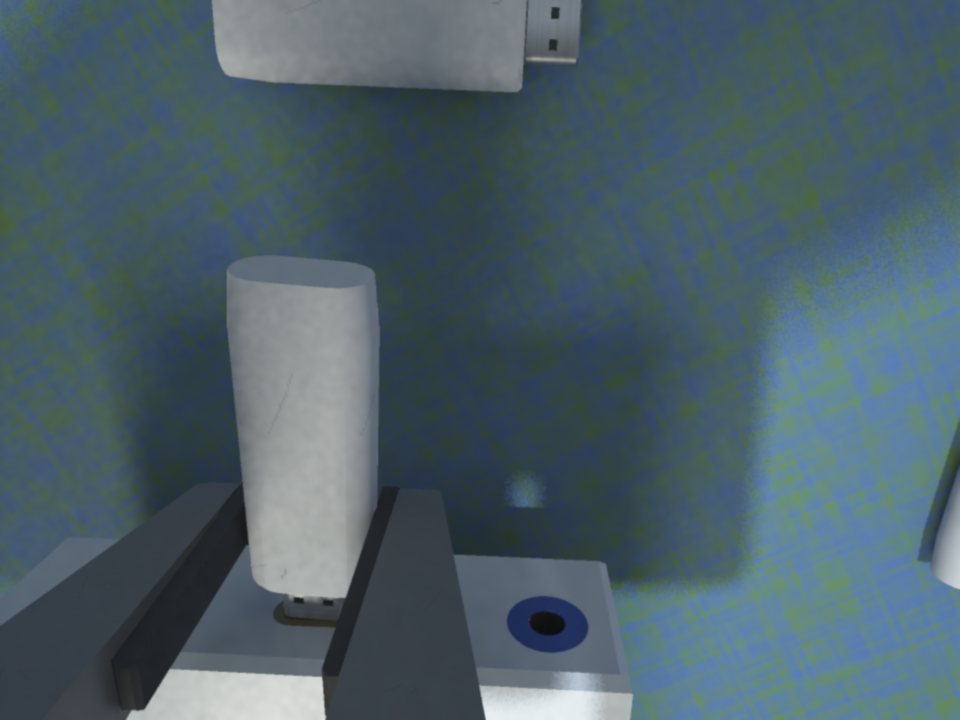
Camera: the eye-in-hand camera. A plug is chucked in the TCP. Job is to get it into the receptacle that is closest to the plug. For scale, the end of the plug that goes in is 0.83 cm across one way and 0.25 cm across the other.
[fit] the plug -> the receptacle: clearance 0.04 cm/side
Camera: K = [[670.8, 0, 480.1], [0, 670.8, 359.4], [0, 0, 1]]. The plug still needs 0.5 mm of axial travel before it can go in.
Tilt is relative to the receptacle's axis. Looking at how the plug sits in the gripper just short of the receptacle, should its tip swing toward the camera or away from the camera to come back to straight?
Its tip should swing 8.9° toward the camera.

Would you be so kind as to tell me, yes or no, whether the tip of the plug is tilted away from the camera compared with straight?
Yes

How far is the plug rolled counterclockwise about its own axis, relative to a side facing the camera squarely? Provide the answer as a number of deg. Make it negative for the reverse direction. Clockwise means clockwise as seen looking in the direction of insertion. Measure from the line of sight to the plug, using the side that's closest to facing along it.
-16.2

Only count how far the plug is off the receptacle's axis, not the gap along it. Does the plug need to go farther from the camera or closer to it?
Farther from the camera, by 0.8 mm.

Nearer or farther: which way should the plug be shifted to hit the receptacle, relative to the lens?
Farther

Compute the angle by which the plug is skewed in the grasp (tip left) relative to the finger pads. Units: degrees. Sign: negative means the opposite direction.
3.8

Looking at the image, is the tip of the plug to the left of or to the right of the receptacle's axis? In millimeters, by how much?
Left, 0.1 mm

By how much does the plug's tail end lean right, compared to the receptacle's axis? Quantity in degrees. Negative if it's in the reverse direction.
1.2

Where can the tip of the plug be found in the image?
(316, 612)

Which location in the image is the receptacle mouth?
(317, 611)

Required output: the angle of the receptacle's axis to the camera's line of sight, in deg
51.5°

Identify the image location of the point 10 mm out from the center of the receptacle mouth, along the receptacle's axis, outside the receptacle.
(313, 545)

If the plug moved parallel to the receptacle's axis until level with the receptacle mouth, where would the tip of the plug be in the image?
(317, 615)

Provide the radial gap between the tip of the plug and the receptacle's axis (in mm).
0.8 mm
